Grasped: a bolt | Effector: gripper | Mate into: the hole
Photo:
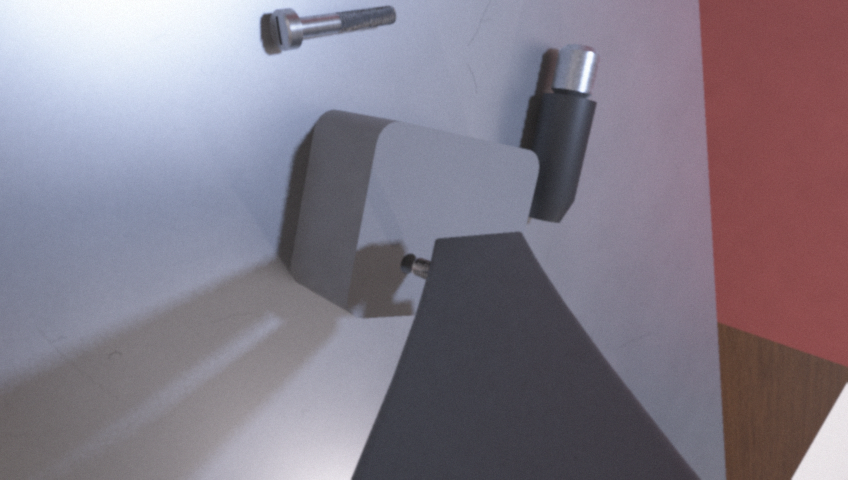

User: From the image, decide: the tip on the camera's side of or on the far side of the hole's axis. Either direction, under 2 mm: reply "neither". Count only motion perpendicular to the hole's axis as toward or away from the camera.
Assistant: neither
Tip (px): (418, 266)
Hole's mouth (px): (408, 263)
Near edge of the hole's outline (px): (401, 260)
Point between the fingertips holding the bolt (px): (481, 281)
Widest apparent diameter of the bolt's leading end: 20 px
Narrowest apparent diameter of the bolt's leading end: 14 px
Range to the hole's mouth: 13.1 cm
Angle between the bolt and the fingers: 43°
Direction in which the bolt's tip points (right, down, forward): [-0.66, -0.22, 0.72]
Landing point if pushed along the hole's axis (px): (407, 261)
